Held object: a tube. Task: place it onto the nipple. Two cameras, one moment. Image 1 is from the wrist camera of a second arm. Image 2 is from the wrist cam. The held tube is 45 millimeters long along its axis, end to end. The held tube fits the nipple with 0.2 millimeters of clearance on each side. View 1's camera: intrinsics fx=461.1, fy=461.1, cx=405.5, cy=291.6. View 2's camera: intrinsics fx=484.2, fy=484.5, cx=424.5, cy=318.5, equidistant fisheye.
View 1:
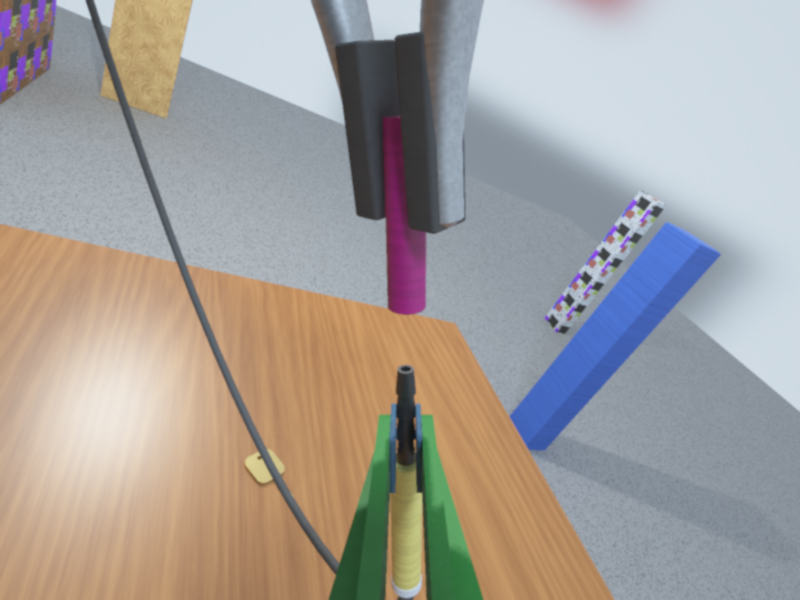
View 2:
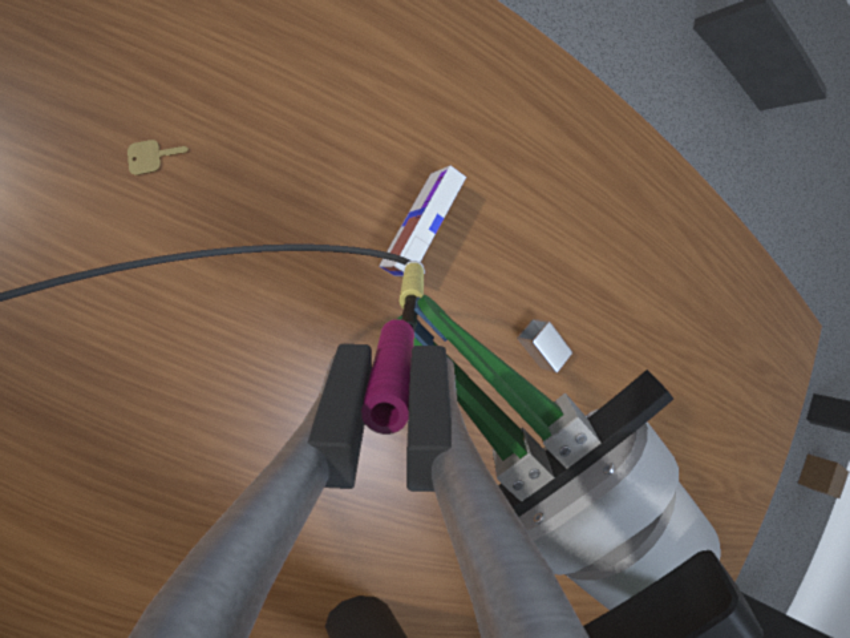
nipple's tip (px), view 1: (405, 368)
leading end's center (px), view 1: (406, 307)
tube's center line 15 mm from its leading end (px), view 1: (406, 250)
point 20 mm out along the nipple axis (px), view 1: (405, 297)
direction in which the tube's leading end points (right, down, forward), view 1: [0.01, 0.93, 0.37]
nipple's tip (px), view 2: (409, 327)
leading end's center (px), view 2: (397, 334)
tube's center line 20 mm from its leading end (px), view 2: (392, 363)
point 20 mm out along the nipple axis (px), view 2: (406, 352)
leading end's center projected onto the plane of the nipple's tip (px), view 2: (400, 317)
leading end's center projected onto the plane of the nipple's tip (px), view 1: (406, 360)
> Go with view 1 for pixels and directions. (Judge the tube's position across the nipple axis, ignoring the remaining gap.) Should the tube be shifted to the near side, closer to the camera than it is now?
Yes
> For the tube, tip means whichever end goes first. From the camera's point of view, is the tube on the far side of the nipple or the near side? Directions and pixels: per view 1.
The far side
